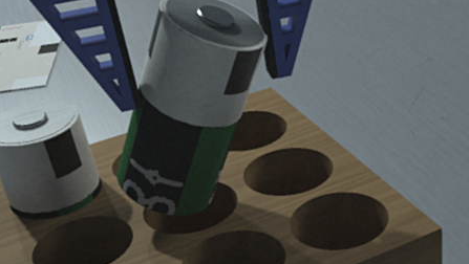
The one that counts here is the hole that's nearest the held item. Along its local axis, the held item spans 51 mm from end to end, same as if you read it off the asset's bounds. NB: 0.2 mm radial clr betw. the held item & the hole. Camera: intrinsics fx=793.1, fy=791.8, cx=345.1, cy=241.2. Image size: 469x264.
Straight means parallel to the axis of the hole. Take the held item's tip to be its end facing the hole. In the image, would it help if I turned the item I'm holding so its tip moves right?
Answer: Yes
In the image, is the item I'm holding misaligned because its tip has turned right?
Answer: No
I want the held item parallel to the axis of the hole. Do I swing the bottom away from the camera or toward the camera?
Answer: Toward
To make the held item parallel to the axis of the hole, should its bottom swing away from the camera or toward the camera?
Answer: Toward
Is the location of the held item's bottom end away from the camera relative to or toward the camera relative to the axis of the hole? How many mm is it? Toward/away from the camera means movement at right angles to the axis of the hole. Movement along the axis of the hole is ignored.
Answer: 0 mm
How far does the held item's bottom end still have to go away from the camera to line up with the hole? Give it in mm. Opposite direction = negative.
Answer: 0
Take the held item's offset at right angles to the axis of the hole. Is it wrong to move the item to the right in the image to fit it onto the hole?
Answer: No
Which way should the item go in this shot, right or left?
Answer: It should go right.
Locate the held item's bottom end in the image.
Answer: [165, 185]
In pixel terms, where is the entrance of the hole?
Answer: [190, 205]
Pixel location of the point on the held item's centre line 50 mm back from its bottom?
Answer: [215, 19]
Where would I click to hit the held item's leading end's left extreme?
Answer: [116, 179]
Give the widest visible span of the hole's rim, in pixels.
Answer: 96 px
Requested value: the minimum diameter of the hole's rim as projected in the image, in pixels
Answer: 51 px
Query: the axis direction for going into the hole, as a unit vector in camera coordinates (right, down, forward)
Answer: [0.08, 0.80, 0.60]
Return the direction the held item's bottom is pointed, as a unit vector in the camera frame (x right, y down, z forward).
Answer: [-0.36, 0.74, 0.57]
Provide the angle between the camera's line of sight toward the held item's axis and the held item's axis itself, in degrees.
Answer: 54 degrees
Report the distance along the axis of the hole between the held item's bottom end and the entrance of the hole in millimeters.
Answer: 9 mm
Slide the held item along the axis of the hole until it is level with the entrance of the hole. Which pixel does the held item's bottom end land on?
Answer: [172, 211]
